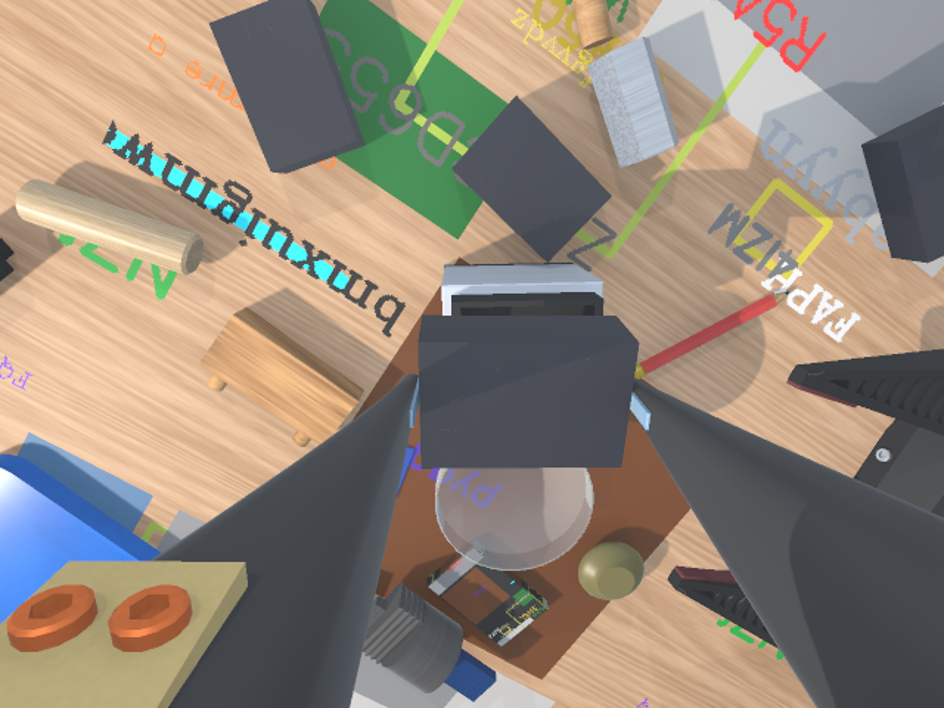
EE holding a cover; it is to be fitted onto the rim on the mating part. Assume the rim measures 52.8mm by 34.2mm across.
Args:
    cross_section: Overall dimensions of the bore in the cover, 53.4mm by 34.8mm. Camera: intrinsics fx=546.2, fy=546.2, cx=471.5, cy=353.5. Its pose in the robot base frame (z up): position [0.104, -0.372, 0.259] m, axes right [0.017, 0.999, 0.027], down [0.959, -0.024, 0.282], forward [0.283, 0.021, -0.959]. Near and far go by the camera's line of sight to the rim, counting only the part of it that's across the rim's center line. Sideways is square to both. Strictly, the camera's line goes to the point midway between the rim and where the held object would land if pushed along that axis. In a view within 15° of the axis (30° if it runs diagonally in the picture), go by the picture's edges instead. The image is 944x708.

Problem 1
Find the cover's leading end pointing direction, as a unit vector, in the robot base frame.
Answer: [-0.11, 0.00, -0.99]
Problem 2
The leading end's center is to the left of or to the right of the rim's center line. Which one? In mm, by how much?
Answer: 6.3 mm left
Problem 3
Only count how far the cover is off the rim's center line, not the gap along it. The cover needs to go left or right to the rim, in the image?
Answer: Right
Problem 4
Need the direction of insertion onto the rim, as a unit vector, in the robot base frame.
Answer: [0.00, 0.00, -1.00]
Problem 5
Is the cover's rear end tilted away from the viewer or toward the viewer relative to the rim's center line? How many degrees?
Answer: 6° away
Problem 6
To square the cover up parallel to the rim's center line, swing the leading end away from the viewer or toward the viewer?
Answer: away
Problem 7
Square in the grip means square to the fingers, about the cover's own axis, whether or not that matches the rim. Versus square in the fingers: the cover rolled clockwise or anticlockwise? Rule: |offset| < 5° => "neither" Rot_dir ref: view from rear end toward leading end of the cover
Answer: neither
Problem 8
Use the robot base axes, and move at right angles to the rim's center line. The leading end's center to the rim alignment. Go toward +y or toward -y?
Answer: +y
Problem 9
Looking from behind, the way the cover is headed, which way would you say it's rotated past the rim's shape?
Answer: Clockwise.
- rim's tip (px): [527, 348]
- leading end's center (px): [516, 374]
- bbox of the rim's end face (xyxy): [451, 298, 603, 395]
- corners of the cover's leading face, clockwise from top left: [422, 314], [616, 315], [602, 428], [424, 429]
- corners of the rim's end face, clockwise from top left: [451, 302], [603, 298], [599, 391], [453, 395]
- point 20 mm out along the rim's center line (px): [534, 365]
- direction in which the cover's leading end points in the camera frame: [-0.03, -0.39, 0.92]
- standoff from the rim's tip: 28.5 mm
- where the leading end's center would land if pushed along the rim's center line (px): [508, 348]
